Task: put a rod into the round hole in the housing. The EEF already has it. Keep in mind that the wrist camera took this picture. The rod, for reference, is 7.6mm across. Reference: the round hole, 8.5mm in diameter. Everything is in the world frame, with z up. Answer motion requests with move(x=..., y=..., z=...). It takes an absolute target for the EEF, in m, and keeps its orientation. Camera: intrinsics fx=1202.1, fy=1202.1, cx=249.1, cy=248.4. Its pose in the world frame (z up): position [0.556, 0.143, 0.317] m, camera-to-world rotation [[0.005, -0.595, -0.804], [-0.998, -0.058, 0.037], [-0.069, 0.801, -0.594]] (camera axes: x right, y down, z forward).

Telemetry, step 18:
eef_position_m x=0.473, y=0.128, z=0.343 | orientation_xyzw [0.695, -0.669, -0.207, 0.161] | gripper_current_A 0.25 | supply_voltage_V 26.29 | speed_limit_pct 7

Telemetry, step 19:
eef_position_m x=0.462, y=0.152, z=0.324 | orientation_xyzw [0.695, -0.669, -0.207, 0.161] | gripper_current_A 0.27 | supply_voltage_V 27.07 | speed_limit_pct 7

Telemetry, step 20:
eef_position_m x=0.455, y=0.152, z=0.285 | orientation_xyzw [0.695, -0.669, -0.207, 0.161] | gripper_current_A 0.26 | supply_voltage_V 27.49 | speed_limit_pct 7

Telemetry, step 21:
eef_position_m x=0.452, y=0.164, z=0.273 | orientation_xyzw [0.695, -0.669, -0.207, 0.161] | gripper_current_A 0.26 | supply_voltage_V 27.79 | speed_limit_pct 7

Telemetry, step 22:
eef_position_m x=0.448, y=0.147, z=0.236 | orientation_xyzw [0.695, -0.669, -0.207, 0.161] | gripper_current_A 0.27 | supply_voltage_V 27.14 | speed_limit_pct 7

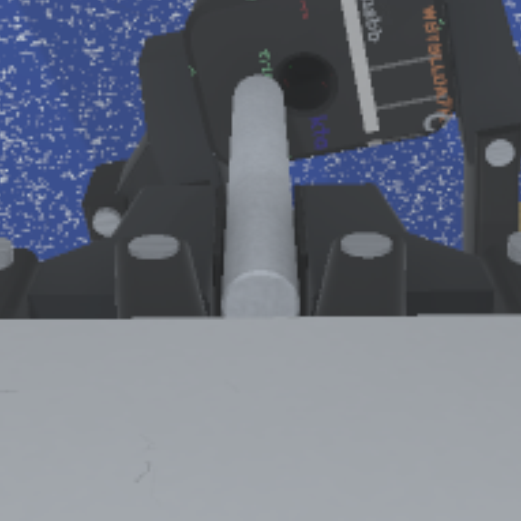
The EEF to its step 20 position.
move(x=0.455, y=0.152, z=0.285)

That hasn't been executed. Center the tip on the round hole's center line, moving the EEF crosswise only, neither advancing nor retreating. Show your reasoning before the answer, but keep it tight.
Now at x=0.448, y=0.147, z=0.236
Move by x=0.002, y=-0.007, z=-0.001
x: 0.448 + 0.002 = 0.450
y: 0.147 - 0.007 = 0.140
z: 0.236 - 0.001 = 0.235
Answer: move(x=0.450, y=0.140, z=0.235)
